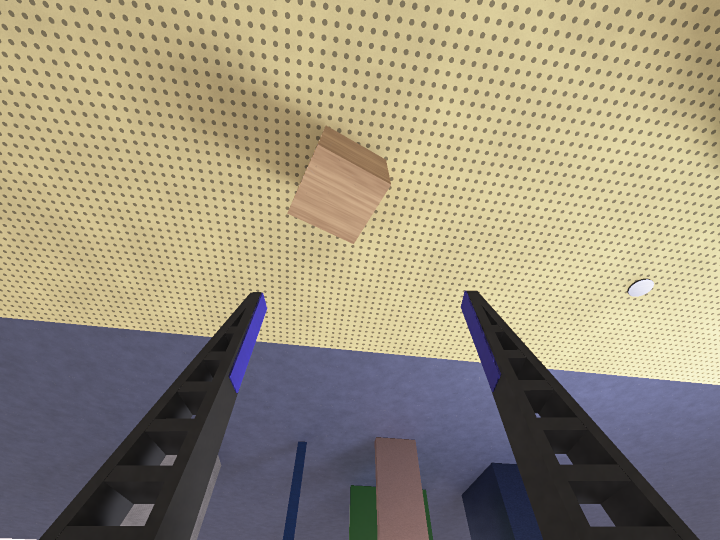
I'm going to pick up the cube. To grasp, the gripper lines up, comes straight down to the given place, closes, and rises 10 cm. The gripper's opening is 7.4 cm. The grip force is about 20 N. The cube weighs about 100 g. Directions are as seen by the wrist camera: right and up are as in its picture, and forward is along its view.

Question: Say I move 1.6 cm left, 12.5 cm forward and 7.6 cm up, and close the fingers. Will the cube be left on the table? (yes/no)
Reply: no
